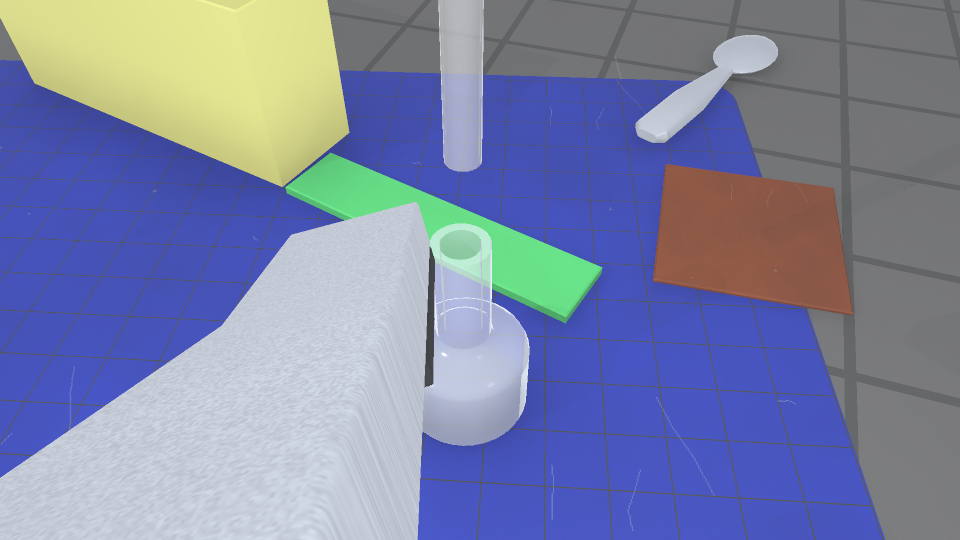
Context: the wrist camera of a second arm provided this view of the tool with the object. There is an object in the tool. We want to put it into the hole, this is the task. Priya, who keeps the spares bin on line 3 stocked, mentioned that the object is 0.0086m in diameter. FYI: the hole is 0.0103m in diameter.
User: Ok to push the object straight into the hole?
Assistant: No. Shift the object 1 mm left and 6 mm towards the camera. Then slide it straight in.
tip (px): x=462, y=160
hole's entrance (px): x=460, y=244
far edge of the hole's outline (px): x=460, y=230
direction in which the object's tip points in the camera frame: [-0.01, 0.72, 0.70]
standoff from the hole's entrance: 21 mm
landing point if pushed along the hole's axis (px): x=464, y=228
